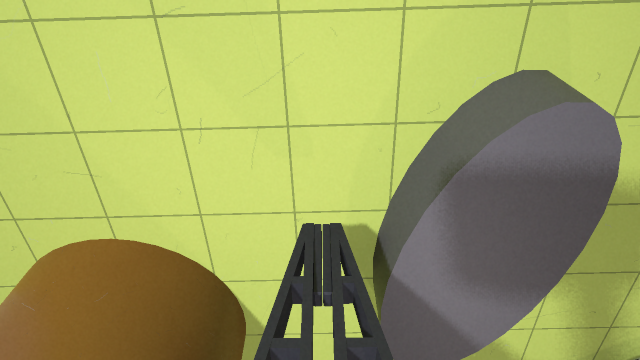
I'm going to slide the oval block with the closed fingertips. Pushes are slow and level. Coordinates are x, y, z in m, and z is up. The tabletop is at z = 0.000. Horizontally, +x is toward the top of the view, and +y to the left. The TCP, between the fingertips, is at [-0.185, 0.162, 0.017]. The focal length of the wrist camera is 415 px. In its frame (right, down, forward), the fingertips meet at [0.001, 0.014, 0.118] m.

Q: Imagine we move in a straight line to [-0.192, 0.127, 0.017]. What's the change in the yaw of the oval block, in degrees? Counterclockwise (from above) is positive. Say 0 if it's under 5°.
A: 0

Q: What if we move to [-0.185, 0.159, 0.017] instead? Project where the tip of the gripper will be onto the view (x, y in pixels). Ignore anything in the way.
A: [330, 229]

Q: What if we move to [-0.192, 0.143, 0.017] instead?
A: [387, 247]
